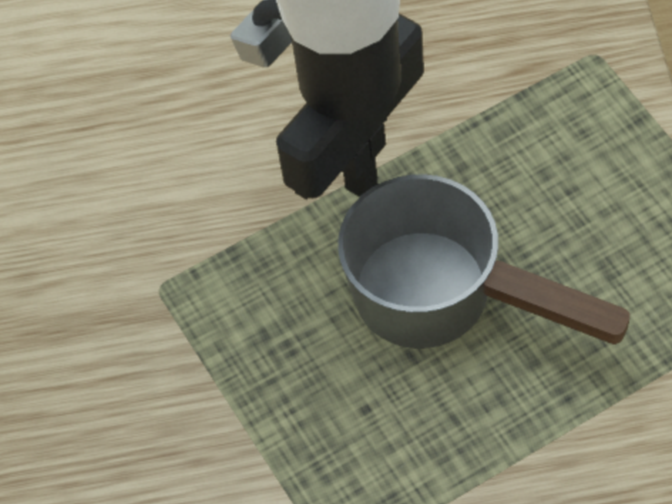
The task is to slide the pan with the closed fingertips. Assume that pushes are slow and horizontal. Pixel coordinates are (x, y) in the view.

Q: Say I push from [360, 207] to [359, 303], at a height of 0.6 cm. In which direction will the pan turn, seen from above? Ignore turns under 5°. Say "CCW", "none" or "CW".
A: CCW
